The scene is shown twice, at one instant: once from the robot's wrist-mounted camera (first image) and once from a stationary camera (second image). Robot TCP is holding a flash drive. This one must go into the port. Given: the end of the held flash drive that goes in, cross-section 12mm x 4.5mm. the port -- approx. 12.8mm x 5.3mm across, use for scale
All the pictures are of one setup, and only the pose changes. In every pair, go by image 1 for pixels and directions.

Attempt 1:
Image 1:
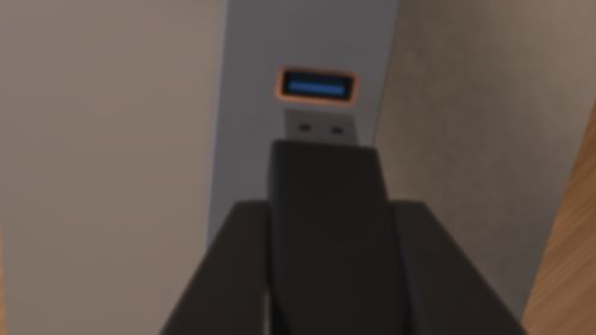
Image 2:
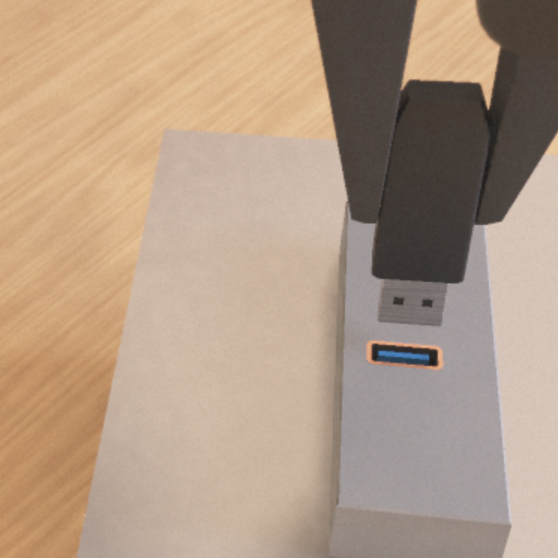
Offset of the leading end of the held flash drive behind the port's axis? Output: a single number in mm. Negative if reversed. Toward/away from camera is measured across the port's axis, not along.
3
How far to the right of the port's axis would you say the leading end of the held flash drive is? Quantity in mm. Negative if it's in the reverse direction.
-1
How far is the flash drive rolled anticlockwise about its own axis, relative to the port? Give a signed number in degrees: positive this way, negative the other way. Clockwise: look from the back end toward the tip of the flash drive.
0
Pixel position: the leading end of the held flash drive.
(316, 121)
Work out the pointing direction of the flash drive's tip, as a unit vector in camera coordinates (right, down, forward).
[-0.02, -0.43, 0.90]

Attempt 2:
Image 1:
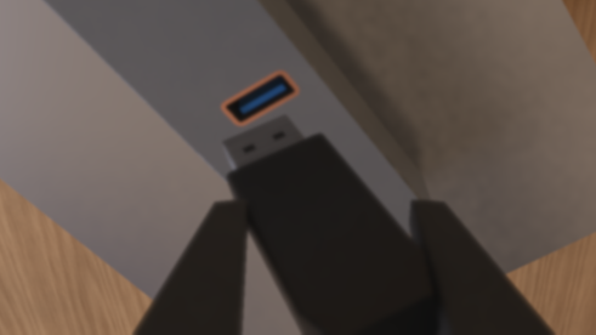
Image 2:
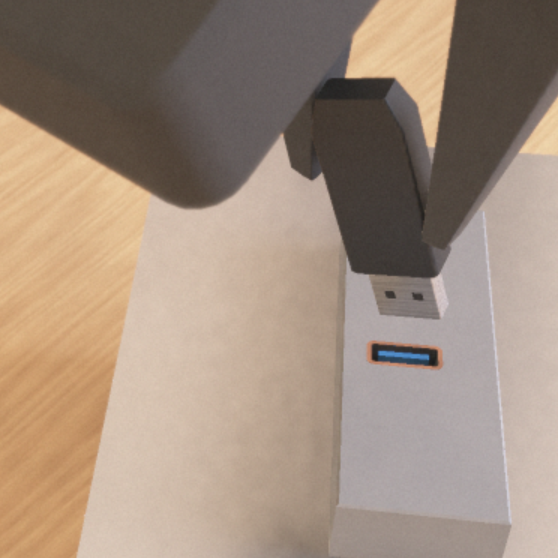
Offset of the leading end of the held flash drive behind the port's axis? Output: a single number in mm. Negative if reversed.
-2
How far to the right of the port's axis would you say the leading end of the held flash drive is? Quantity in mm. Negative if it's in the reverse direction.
-1
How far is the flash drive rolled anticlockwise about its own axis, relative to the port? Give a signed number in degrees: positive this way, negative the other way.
-20
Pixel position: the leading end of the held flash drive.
(257, 137)
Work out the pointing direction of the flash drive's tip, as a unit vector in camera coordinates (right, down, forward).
[-0.33, -0.32, 0.89]
